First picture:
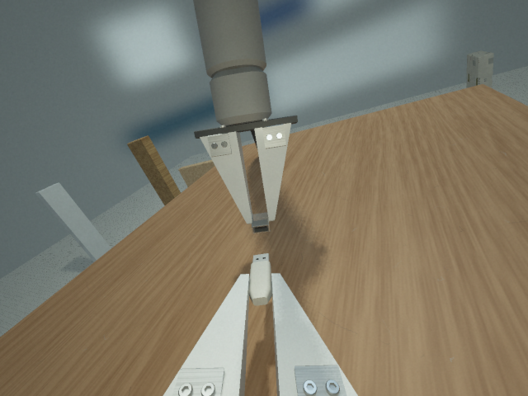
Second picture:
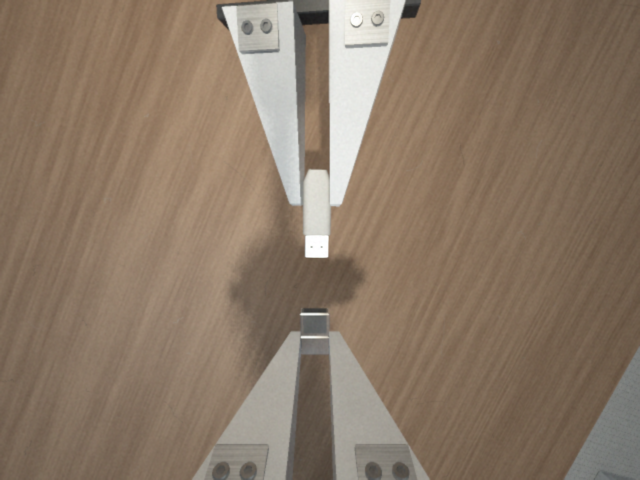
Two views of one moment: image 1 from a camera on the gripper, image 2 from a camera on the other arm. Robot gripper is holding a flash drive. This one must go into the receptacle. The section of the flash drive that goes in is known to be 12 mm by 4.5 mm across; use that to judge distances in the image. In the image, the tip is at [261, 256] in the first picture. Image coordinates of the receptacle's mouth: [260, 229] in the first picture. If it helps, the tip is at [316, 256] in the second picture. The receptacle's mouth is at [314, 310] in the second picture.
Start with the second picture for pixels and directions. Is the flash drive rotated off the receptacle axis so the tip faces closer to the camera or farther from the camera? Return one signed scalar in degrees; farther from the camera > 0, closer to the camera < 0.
1
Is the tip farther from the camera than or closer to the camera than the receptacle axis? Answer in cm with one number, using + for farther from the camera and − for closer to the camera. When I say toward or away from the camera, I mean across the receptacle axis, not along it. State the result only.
0.78
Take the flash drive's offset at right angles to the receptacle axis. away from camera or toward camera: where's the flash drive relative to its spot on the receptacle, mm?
away from camera, 7.8 mm
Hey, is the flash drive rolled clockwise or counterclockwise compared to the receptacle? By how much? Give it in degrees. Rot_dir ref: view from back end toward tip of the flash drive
2° counterclockwise
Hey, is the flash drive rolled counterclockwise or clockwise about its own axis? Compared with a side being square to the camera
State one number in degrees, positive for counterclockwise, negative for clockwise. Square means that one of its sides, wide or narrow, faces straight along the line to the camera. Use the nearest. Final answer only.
1
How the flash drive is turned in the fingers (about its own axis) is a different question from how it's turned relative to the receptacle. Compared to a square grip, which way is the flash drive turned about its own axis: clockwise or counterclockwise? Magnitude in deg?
9° counterclockwise
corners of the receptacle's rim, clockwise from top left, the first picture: [253, 227], [267, 225], [268, 230], [254, 232]
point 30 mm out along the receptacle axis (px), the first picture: [260, 249]
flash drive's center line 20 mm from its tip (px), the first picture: [260, 273]
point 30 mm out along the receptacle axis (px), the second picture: [314, 256]
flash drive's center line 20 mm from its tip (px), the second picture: [316, 219]
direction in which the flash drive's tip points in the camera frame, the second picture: [-0.01, 0.97, 0.25]
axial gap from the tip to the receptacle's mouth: 2.78 cm
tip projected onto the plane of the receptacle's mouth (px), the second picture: [316, 304]
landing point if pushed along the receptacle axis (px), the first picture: [261, 236]
